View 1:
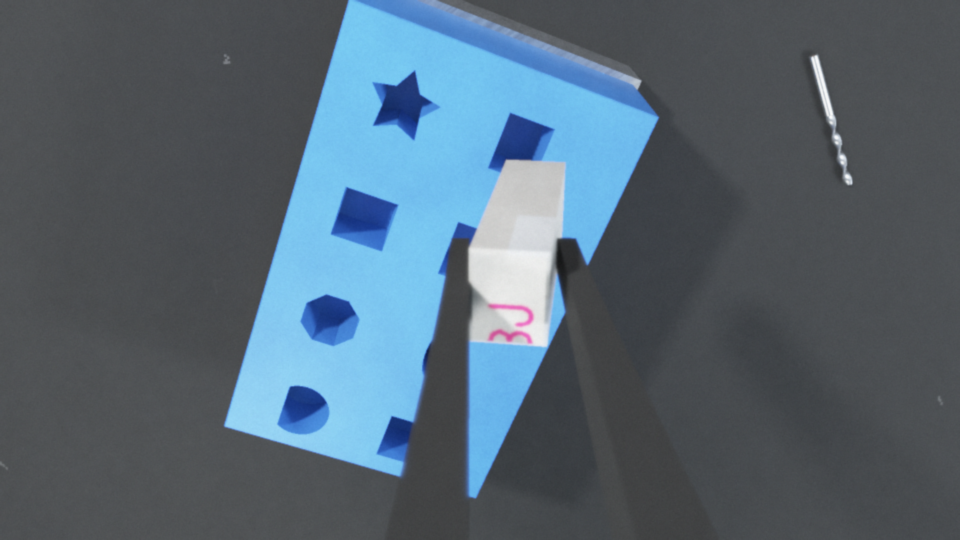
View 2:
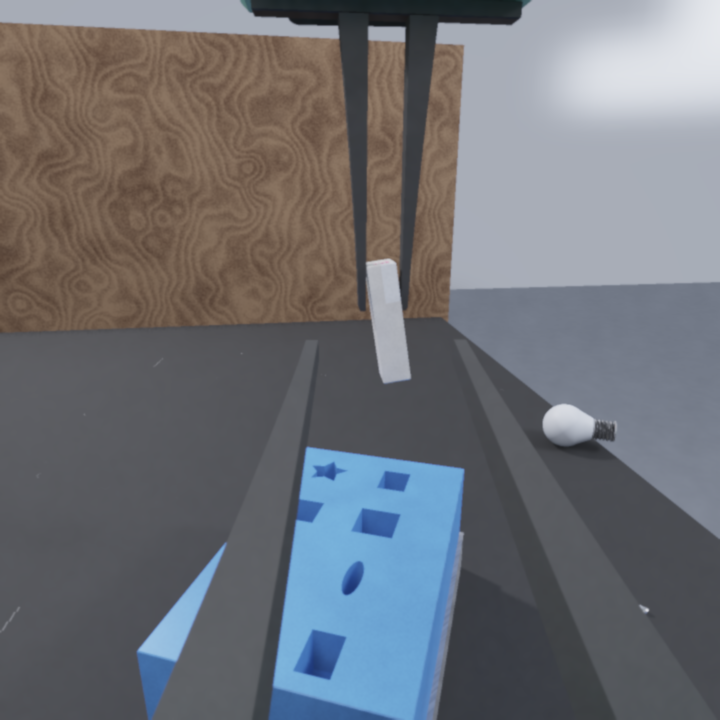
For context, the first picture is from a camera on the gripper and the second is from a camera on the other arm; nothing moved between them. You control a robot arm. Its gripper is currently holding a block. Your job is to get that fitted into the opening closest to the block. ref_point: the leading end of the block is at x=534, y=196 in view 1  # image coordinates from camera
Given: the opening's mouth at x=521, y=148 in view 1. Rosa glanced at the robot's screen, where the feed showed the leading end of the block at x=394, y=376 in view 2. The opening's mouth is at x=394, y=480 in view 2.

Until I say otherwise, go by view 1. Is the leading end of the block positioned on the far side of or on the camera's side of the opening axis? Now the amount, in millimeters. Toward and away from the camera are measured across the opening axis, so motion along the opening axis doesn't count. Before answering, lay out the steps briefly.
View 1: tip at x=534, y=196, opening at x=521, y=148
View 2: tip at x=394, y=376, opening at x=394, y=480
Let g be the gap along the axis, d the offset away from view 1's camera, and s the offset to the right in view 1
s ≈ 1.0 mm
In view 1 it looks 10.6 mm out along the axis: 0.3 g + 0.95 d - 0.01 s = 10.6
In view 2 it looks 47.9 mm out along the axis: 0.86 g - 0.48 d + 0.19 s = 47.9
Solving: g = 52.5 mm, d = -5.4 mm
So: 5.4 mm to the camera's side
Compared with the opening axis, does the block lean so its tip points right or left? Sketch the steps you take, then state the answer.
Tip at x=534, y=196
50 mm back along its center line: x=510, y=290
If it were straight, that would be at x=556, y=305
The difference has a component of 42.2 px left
At about 6.24 px/mm, that's 42.2 / 6.24 = 6.8 mm
Its tail end leans asin(6.8 / 50) = 8° that way, so its tip points right
So: Right
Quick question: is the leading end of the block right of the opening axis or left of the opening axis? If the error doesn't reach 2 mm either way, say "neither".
neither
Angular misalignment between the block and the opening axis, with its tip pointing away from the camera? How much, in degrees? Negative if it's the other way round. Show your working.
Tip at x=534, y=196
50 mm back along its center line: x=510, y=290
If it were straight, that would be at x=556, y=305
The difference has a component of 21.9 px towards the camera
At about 5.51 px/mm, that's 21.9 / 5.51 = 4.0 mm
Its tail end leans asin(4.0 / 50) = 5° that way, so its tip points away from the camera
So: 5
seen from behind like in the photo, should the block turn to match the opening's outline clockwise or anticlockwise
clockwise
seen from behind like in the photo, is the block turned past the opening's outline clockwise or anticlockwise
anticlockwise
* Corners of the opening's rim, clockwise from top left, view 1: x=510, y=112, x=555, y=129, x=531, y=183, x=487, y=168
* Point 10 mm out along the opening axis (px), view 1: x=523, y=160
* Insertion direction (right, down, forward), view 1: [-0.01, -0.44, 0.90]
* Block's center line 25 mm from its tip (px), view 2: x=387, y=325
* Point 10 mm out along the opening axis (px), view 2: x=394, y=462
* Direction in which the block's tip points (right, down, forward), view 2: [0.15, 0.95, 0.29]
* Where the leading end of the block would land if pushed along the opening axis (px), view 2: x=392, y=475
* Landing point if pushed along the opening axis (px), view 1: x=521, y=129
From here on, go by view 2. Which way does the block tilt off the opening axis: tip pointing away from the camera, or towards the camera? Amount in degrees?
1° towards
